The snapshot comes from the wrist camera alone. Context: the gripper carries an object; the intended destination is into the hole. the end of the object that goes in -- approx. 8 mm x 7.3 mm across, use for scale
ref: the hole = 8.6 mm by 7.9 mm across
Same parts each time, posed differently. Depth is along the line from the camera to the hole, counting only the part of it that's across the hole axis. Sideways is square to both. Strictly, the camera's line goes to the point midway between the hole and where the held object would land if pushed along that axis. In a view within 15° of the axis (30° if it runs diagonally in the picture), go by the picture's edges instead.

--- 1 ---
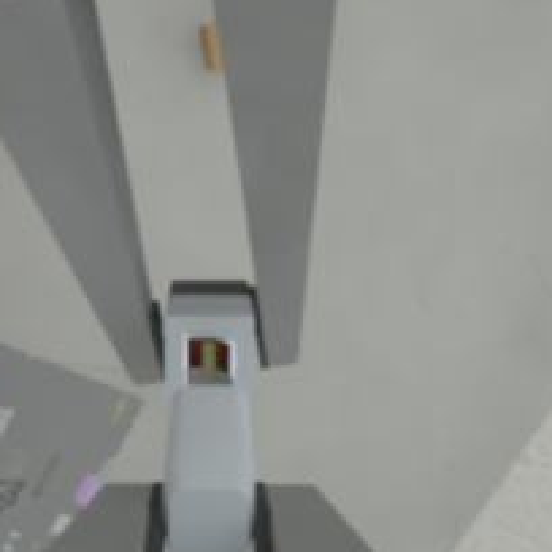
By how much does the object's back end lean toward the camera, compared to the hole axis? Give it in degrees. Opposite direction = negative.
0
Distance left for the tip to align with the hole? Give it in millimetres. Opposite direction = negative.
0.0

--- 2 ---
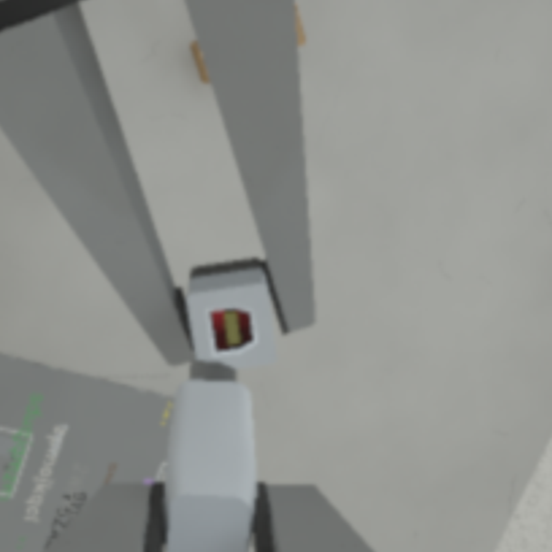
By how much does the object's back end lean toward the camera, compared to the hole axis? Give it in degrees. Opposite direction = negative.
-4
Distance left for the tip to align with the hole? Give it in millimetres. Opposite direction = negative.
-3.8

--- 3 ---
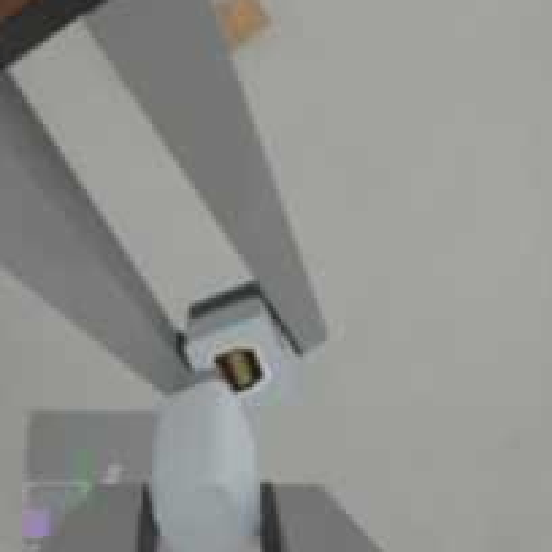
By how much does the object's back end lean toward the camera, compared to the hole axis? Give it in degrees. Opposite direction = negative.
0
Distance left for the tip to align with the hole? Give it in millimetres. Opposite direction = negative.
-5.8

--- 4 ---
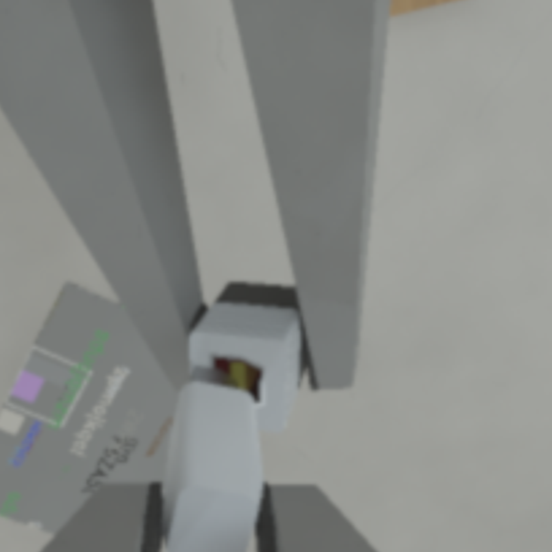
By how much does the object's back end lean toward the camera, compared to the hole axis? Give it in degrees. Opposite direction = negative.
11
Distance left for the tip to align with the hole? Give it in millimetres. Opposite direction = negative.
-3.1

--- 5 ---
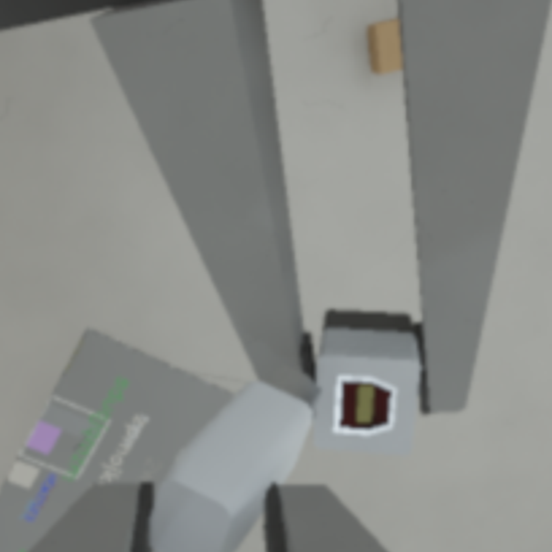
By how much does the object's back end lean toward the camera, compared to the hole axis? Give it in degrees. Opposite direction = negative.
-1
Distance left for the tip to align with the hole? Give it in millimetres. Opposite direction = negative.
-10.9

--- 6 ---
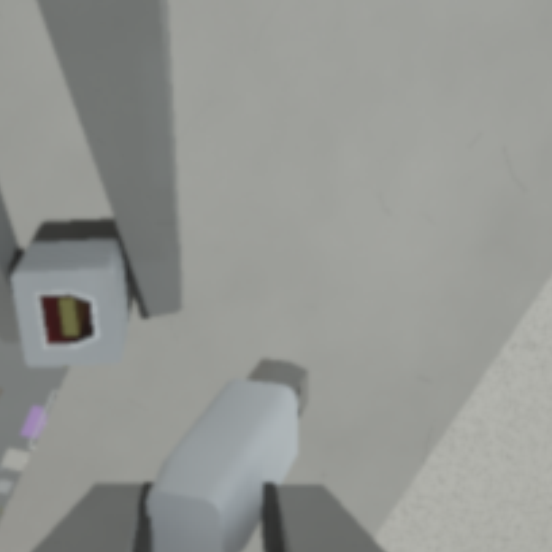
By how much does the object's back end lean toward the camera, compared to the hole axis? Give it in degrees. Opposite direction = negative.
1
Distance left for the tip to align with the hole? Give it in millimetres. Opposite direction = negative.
34.3

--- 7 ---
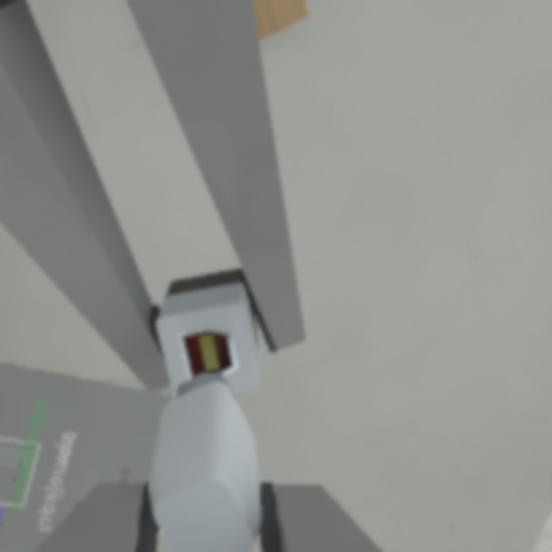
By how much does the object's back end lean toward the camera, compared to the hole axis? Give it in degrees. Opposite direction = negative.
2
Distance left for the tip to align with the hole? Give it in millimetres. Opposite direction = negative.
1.0

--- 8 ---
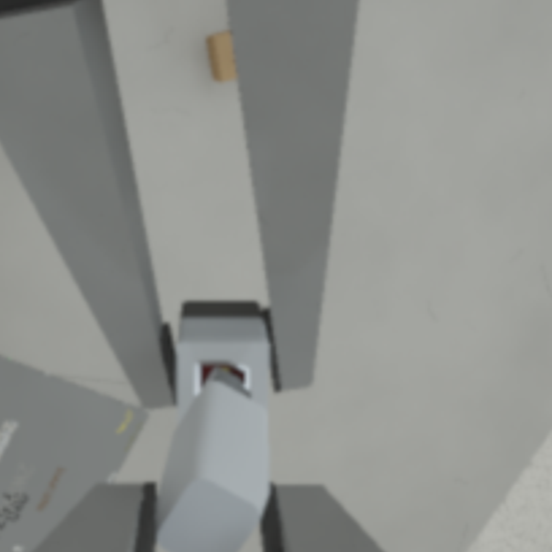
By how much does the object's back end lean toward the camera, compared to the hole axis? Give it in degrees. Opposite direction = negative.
2
